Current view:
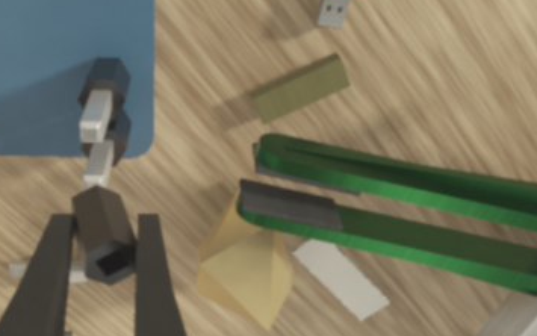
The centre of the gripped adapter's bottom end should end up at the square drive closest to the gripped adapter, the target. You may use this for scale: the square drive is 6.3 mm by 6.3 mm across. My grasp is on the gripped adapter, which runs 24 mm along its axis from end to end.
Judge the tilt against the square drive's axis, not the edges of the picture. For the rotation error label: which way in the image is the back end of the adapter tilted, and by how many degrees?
Right, 18°
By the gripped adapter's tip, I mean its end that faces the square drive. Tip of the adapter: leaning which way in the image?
Left
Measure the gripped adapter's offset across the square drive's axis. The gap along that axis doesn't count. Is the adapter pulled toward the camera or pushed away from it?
pulled
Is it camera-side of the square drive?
Yes.
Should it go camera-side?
No.
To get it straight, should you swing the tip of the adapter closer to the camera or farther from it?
farther
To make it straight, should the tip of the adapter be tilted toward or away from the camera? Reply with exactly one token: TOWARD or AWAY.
AWAY
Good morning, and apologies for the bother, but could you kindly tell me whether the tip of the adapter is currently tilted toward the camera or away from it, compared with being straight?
Toward
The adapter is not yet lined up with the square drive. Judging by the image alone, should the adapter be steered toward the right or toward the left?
Toward the left
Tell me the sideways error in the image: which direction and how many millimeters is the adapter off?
Right, 2 mm
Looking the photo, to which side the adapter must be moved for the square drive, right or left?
Left
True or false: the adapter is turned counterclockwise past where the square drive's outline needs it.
True
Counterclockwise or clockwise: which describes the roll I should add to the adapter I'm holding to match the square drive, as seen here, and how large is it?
Clockwise, 25°.
